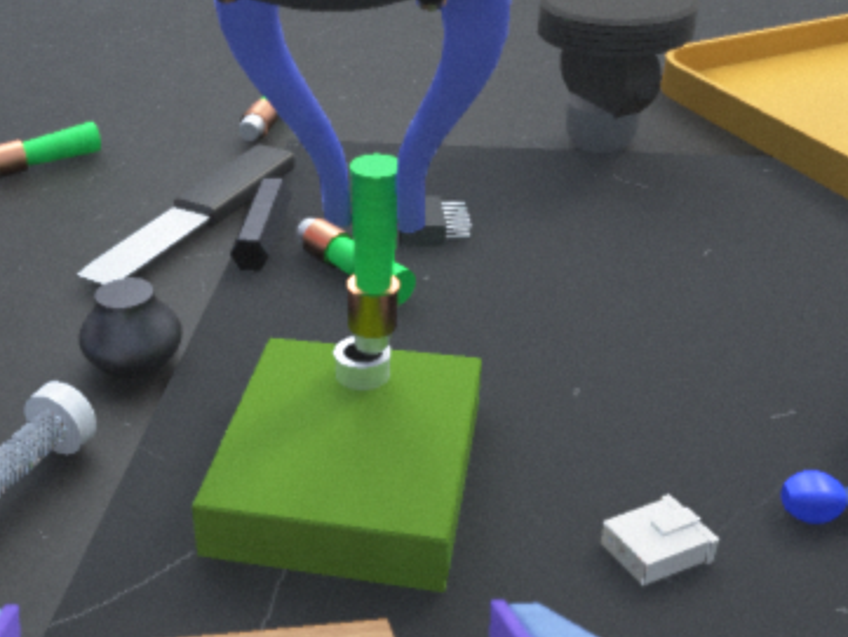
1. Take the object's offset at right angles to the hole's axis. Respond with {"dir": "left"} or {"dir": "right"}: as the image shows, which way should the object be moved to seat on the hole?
{"dir": "left"}
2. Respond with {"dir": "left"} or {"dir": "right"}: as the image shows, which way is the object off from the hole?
{"dir": "right"}
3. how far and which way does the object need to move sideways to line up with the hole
2.4 mm left
